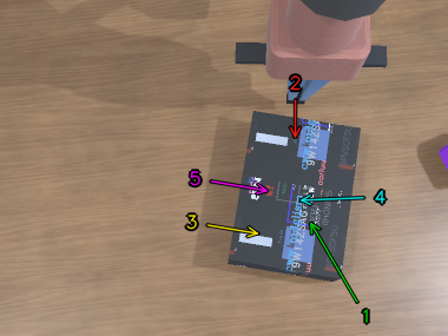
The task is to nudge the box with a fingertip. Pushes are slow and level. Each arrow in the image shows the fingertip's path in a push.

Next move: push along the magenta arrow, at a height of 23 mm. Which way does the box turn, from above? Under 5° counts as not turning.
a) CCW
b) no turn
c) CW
b
